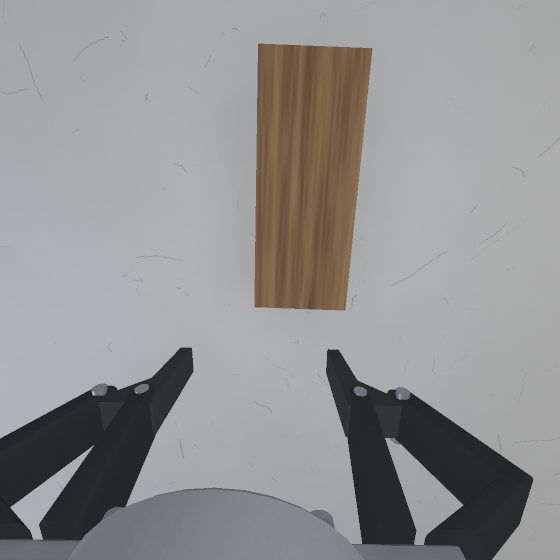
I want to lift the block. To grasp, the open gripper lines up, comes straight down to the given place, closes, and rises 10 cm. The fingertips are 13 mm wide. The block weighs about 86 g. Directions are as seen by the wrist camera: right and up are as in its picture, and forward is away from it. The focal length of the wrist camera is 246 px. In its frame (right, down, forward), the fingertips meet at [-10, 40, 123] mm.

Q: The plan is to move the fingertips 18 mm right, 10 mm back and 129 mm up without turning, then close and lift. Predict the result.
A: It's held firmly, and lifts cleanly.

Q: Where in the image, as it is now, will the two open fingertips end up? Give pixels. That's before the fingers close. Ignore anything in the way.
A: [224, 87] and [369, 89]

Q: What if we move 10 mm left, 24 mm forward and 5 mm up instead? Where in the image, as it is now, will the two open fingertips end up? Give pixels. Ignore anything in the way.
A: [190, 338] and [302, 340]

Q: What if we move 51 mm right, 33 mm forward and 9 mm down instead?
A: [291, 357] and [396, 358]

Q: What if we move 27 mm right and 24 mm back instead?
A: [239, 379] and [405, 381]
